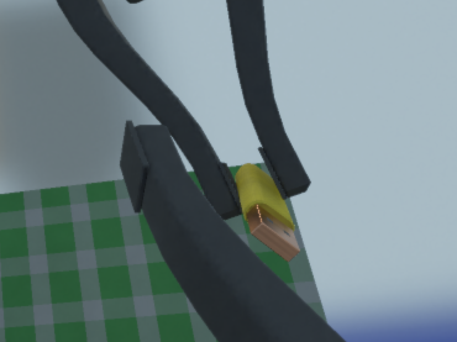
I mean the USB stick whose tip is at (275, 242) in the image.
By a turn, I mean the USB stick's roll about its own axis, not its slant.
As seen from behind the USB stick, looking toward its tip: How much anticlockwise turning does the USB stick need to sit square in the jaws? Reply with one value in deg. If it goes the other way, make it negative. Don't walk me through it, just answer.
26
